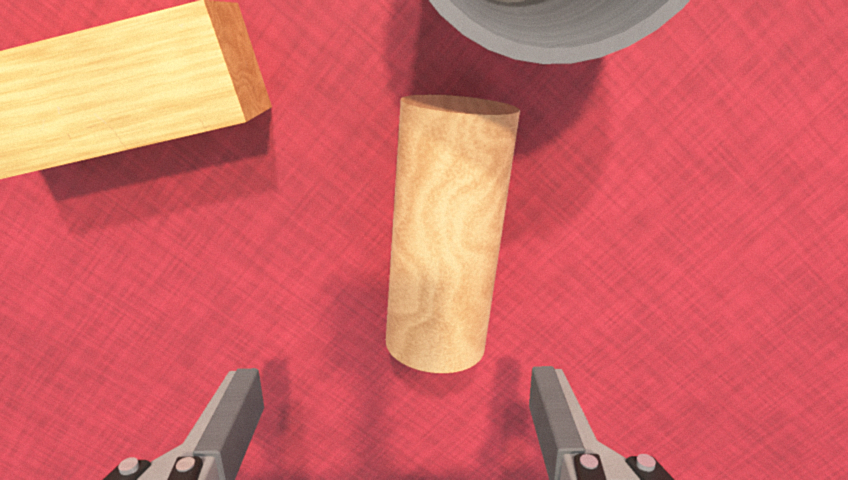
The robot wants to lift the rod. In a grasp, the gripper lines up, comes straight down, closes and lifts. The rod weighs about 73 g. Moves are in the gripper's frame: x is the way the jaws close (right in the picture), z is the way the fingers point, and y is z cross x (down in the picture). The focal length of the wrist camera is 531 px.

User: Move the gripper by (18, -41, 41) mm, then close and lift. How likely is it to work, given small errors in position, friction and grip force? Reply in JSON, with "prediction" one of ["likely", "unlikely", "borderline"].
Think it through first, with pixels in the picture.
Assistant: Open fingertips: (323, 233) and (563, 231)
Their height above the table: 13 mm
Way in: clear.
The fingers overlap it by 28 mm from their tips.
Width at the pads: 41 mm
Once gripped, the pads press on it about 5° from head-on.
Weight: about 73 g
Center of mass: (446, 234), 2 mm horizontally from the middle of where it's gripped
The pads can hold that.
Answer: {"prediction": "likely"}

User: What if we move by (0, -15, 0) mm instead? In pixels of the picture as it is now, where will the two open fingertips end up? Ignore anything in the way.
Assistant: (256, 352) and (533, 350)

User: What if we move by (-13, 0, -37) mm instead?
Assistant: (177, 473) and (507, 471)
